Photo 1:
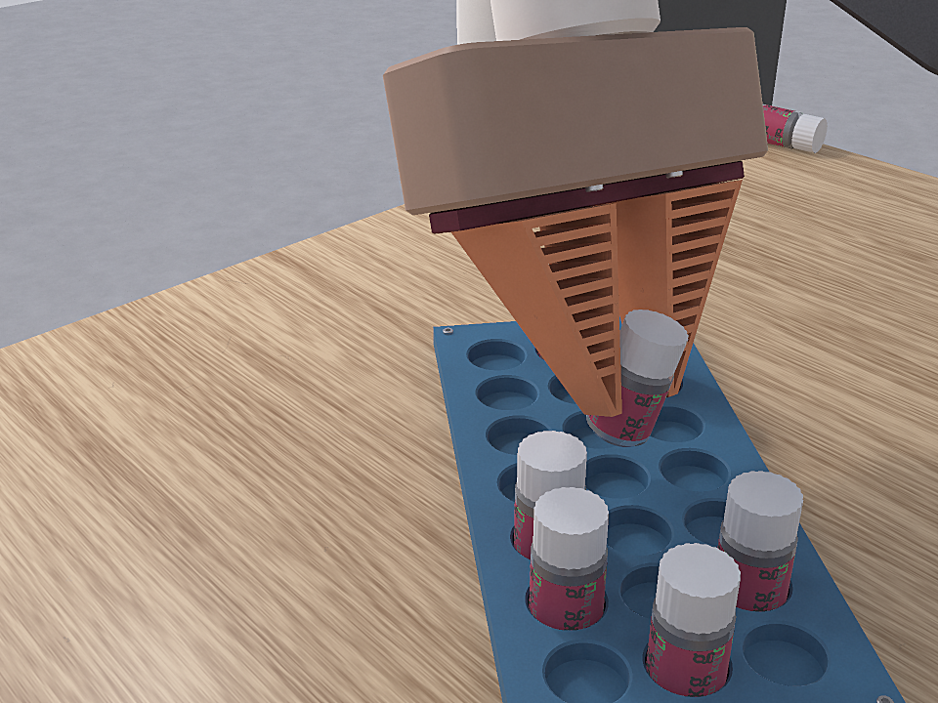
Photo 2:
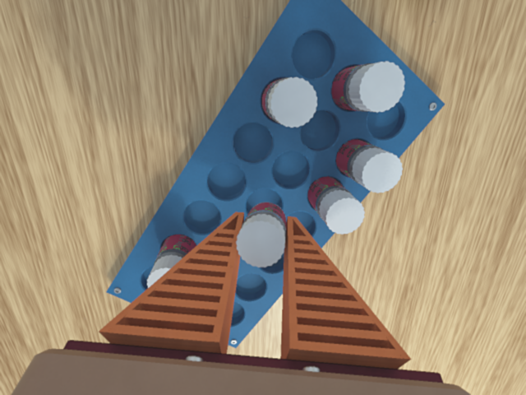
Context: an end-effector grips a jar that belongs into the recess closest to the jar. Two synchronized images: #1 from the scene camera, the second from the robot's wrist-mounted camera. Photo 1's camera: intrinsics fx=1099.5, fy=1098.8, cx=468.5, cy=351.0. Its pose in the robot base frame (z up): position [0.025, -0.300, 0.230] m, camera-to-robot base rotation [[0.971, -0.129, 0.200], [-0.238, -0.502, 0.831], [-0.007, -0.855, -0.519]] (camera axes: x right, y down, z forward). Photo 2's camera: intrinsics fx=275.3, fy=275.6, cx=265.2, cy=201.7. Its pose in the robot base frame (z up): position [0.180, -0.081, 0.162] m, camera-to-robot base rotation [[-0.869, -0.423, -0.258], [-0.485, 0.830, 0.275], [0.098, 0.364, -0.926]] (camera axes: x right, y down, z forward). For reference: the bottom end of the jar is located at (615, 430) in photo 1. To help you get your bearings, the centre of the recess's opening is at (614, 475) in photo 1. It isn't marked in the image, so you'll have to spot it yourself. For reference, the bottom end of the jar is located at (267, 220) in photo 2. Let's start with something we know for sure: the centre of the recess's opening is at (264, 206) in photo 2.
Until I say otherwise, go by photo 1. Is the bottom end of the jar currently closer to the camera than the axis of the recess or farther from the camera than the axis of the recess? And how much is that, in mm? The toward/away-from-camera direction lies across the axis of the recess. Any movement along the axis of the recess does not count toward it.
farther, 0.8 mm
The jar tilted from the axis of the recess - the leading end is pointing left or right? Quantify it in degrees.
left, 14°
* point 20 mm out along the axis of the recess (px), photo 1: (618, 425)
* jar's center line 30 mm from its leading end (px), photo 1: (646, 353)
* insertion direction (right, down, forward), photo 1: [0.01, 0.85, 0.52]
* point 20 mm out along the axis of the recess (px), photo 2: (267, 220)
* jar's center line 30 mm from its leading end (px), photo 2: (262, 237)
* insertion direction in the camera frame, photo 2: [-0.10, -0.36, 0.93]
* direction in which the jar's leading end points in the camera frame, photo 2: [0.07, -0.19, 0.98]
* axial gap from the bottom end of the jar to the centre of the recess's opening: 17.5 mm
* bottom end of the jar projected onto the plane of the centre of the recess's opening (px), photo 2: (264, 207)
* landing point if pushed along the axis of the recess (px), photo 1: (612, 474)
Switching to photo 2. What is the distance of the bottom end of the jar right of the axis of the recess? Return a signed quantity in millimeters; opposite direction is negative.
-0.4
